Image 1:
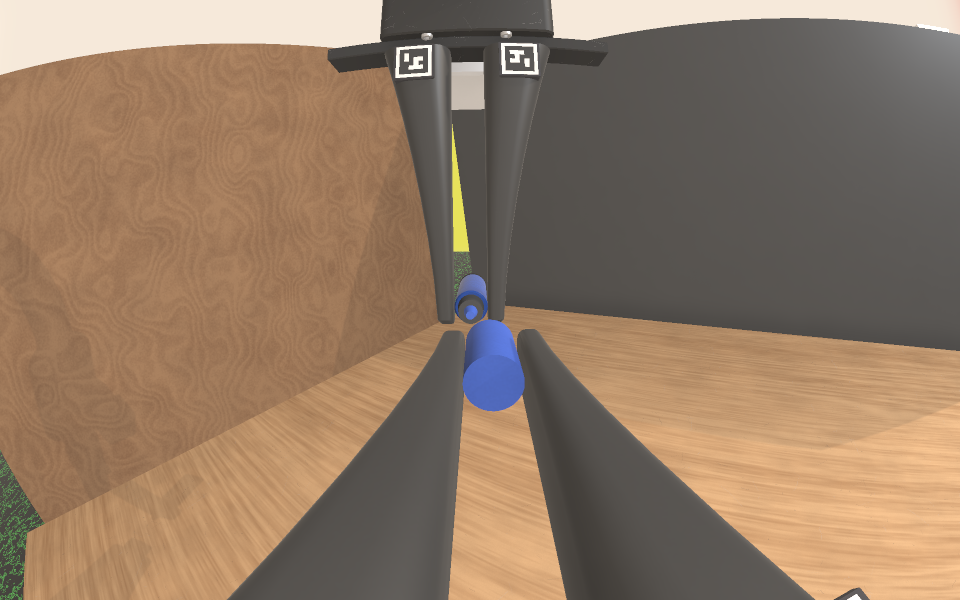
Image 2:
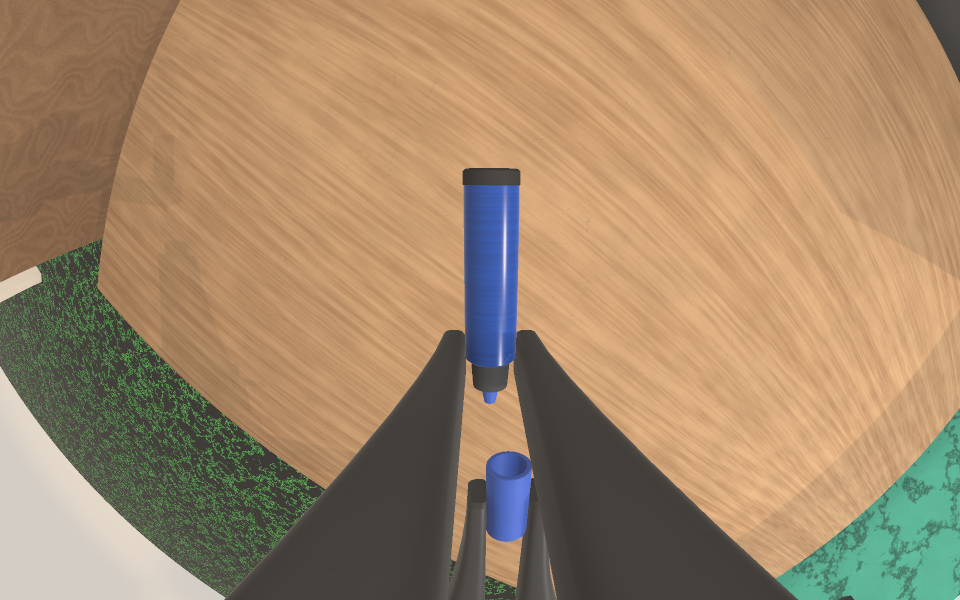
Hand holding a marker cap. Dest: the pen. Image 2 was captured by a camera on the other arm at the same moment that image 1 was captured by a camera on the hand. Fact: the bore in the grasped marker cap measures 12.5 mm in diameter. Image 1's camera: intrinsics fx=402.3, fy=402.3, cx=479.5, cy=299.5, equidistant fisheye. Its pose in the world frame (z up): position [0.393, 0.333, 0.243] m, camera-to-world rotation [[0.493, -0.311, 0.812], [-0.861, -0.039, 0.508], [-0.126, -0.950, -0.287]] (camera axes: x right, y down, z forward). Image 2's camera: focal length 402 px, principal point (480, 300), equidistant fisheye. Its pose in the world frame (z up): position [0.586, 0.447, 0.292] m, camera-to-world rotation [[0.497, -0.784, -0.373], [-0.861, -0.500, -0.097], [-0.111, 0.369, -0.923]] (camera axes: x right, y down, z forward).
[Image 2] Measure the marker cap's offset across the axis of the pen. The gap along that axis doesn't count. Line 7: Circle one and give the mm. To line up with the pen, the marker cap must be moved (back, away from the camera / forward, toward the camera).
Forward, toward the camera, 3 mm
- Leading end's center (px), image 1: (489, 342)
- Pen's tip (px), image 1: (470, 315)
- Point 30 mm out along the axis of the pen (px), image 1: (468, 338)
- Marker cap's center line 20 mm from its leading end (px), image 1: (491, 364)
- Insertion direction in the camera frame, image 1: [0.00, -0.21, 0.98]
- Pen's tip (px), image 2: (489, 401)
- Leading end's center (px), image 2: (509, 464)
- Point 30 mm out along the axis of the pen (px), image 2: (488, 474)
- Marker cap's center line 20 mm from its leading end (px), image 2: (507, 503)
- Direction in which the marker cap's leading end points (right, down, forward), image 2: [-0.01, -0.95, -0.30]
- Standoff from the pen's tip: 28 mm
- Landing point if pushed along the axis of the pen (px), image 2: (512, 396)
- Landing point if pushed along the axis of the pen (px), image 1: (487, 320)

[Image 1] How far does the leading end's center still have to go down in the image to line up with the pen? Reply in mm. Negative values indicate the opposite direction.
-2

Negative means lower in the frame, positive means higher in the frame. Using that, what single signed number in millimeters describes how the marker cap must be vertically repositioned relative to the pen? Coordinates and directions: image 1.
+2 mm
